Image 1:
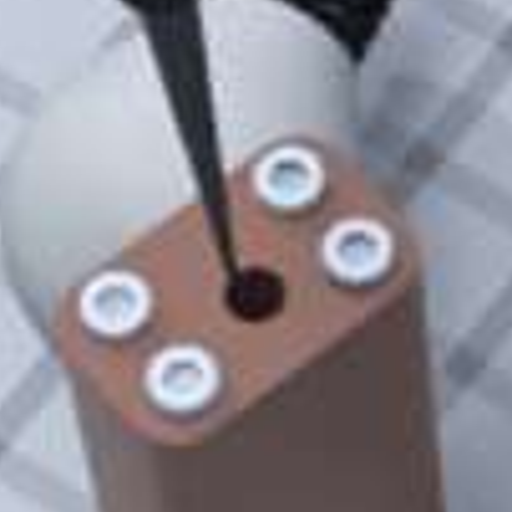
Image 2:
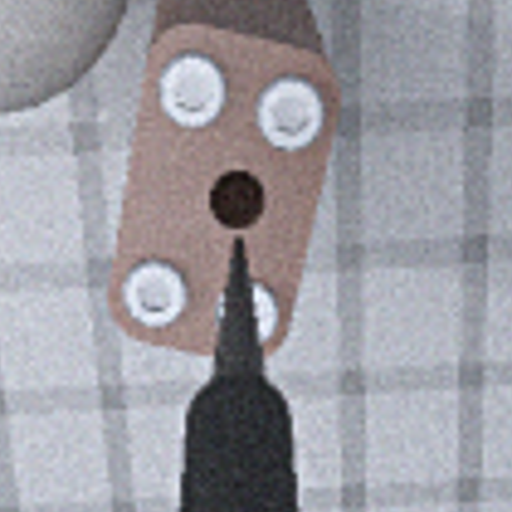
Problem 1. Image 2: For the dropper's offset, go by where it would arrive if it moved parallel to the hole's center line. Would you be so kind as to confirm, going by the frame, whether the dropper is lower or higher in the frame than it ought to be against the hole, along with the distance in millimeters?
Lower, 2.3 mm
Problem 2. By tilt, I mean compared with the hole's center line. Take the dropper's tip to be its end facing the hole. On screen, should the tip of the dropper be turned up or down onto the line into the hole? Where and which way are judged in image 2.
down
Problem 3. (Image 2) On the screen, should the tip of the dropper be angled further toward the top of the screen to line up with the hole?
No
